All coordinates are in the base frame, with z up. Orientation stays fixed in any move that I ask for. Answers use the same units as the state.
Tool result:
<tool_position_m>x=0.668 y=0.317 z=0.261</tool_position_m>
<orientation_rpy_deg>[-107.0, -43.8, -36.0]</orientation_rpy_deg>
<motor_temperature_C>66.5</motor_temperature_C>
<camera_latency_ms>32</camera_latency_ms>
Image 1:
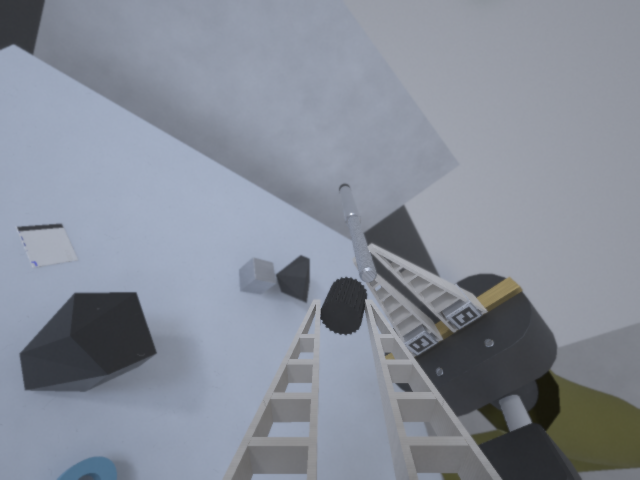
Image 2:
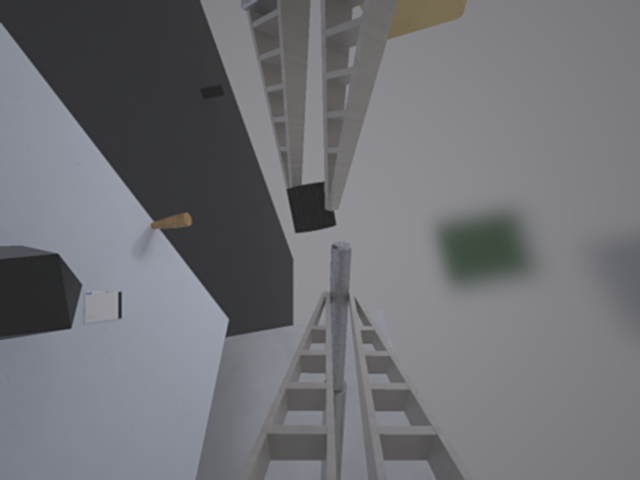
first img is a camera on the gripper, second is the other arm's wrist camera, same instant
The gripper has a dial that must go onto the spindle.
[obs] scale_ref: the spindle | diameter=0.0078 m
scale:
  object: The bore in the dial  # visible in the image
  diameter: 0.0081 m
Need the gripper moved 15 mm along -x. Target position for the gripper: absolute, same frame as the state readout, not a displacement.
x=0.653 y=0.317 z=0.261
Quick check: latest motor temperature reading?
66.5 C
